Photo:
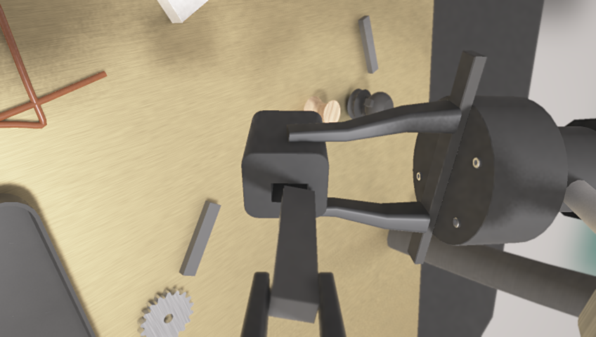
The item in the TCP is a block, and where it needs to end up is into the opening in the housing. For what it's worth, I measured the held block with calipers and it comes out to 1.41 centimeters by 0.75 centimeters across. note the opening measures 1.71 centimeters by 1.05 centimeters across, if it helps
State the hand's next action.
Tilt the block's tail end 7 deg further from the camera, pivoting on its tip. Turn it 10 deg anticlockwise, as seen from its tail end. Move the block 4 mm to the left. Then push it straight in.
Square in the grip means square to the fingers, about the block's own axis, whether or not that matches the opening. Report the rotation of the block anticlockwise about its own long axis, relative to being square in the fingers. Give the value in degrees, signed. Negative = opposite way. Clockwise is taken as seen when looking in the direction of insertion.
-11
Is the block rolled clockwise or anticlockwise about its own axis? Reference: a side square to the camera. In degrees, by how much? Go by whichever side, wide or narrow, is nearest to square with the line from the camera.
clockwise, 9 deg
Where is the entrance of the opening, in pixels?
(289, 193)
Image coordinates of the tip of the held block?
(298, 195)
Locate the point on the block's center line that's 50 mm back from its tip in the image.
(295, 262)
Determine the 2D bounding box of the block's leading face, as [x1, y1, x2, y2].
[281, 185, 314, 205]
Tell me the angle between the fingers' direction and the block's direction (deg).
7 deg
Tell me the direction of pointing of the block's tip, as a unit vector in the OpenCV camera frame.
[0.02, -0.40, 0.92]
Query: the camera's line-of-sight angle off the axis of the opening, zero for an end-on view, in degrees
34 deg
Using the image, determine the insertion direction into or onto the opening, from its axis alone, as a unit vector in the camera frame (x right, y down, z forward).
[-0.01, -0.50, 0.87]
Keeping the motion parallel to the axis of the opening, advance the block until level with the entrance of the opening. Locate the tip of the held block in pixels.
(298, 193)
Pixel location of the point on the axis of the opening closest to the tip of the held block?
(289, 195)
